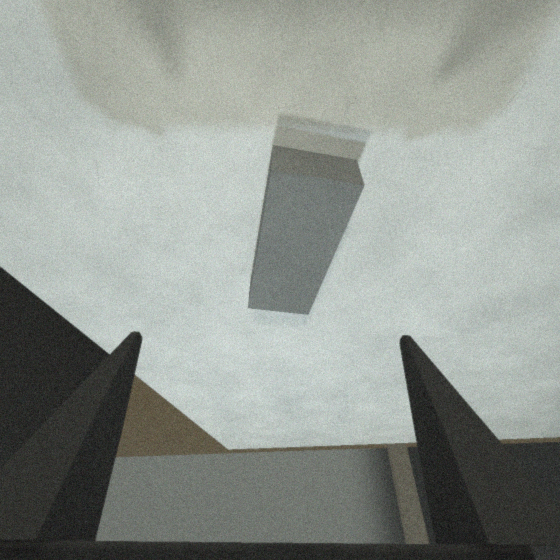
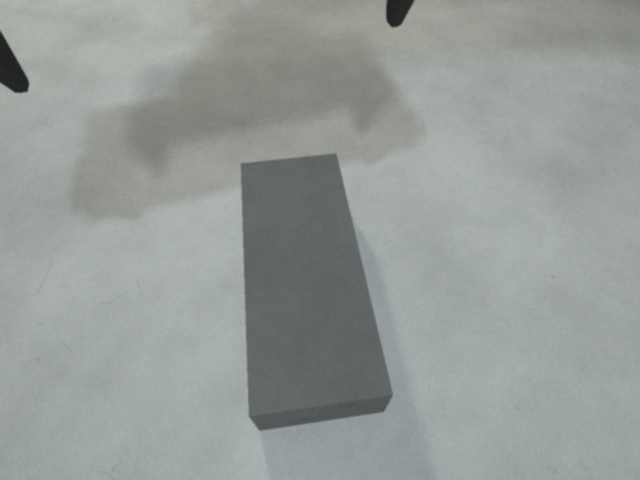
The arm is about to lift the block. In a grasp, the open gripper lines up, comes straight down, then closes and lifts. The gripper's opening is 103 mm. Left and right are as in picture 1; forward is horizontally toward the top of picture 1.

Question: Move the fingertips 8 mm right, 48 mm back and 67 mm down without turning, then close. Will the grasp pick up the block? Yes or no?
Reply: No

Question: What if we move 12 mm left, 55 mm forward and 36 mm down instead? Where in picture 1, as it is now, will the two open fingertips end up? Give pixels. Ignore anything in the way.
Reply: (83, 155) and (387, 160)

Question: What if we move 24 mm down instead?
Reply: (156, 287) and (387, 290)

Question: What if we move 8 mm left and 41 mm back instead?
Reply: (152, 377) and (359, 380)

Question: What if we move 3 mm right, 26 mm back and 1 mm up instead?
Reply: (164, 366) and (390, 369)
